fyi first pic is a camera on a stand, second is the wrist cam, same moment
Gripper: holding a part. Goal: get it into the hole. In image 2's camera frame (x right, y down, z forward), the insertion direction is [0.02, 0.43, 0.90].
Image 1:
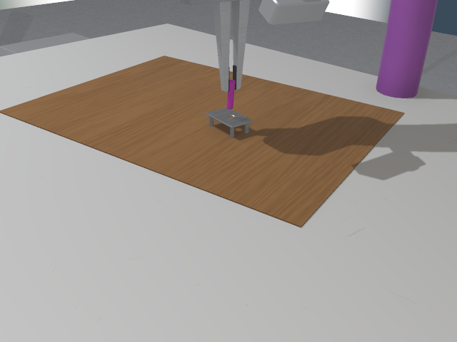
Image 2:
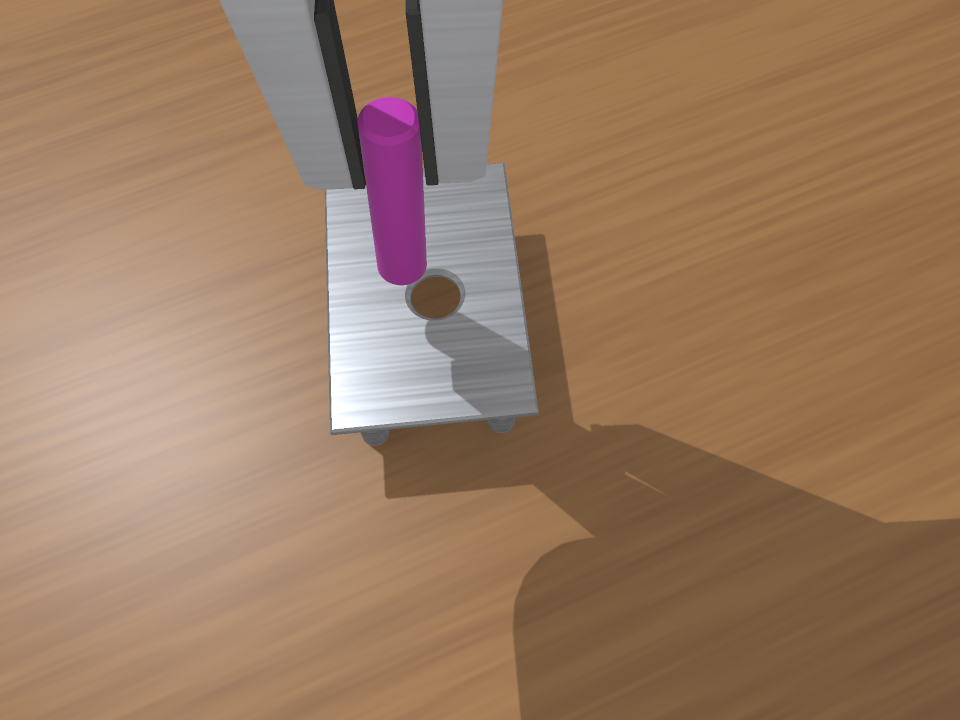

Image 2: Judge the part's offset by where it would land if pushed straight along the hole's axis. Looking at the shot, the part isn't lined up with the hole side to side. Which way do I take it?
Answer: Right

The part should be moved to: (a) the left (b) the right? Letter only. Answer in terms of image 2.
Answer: b

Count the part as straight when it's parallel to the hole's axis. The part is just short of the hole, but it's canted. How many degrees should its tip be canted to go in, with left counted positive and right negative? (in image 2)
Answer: -3°

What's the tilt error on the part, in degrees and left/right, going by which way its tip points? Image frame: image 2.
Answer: 3° left

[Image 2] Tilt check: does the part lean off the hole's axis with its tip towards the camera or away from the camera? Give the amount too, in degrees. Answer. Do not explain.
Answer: 1 degree towards

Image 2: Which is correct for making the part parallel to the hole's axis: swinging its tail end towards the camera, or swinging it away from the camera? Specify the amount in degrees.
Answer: 1 degree towards

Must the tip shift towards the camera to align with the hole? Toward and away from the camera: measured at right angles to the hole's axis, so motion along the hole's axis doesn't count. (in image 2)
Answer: no

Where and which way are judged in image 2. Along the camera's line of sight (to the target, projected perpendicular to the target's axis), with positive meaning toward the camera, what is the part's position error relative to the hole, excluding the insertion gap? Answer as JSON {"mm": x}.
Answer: {"mm": 1.3}
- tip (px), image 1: [229, 108]
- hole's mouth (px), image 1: [231, 116]
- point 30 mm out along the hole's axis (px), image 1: [232, 93]
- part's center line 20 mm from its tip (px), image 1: [231, 92]
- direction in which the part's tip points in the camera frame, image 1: [-0.07, 0.89, 0.44]
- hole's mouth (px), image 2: [435, 294]
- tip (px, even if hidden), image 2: [402, 266]
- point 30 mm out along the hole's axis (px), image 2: [420, 188]
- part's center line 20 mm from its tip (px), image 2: [395, 187]
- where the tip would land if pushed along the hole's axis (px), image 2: [409, 304]
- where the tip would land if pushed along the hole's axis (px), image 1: [229, 118]

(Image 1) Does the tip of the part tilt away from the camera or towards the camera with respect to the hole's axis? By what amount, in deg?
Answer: 3 degrees towards

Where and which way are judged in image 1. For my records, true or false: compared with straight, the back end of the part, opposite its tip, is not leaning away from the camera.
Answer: False
